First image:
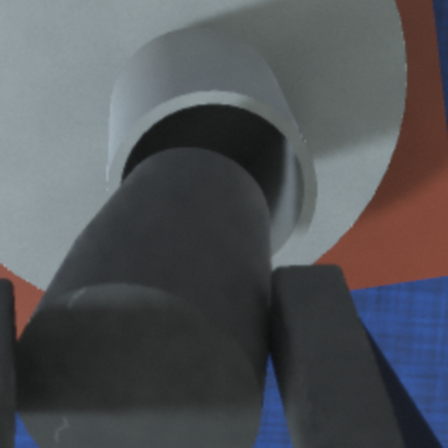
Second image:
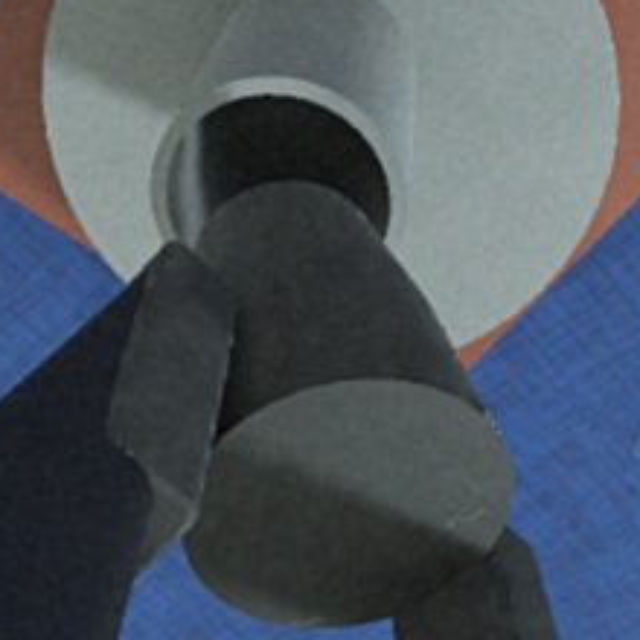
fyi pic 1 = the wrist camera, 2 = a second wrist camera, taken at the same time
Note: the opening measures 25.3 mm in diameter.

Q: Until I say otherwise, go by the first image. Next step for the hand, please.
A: Swing the held stopper's tail end 14° right and 6° to the near side, pivoting on its tip. Shift the held stopper 3.0 mm right and 0.8 mm to the far side. Then slide it straight in.
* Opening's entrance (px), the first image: x=212, y=192
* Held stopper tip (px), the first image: x=193, y=216
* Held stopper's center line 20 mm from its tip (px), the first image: x=165, y=300
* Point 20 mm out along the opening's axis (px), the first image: x=223, y=247
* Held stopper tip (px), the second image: x=284, y=267
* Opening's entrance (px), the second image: x=277, y=204
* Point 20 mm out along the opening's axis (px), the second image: x=250, y=294
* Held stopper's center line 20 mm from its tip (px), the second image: x=314, y=379
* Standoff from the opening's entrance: 10.0 mm
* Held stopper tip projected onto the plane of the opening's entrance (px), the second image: x=295, y=225
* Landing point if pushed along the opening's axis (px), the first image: x=189, y=190
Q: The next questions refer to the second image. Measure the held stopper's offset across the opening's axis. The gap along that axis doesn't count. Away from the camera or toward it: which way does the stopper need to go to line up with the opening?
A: toward
